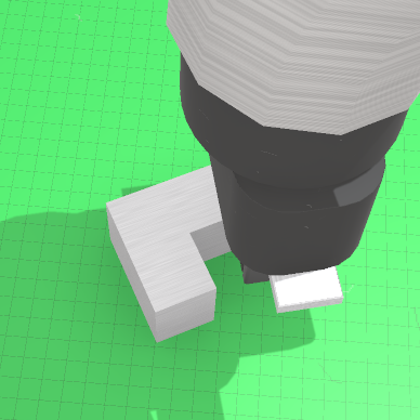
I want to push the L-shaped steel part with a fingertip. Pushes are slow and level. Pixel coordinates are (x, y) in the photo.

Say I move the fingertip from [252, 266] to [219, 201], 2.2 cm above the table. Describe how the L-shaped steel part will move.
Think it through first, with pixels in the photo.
In the photo, it goes mostly up.
The center of mass is at [195, 234]. Projected to the push's height, it's at [195, 228].
The push's line passes right of the center of mass.
Pushing up, right of the center of mass, turns it counterclockwise.
Answer: It slides, and turns counterclockwise by about 30° (seen from above).
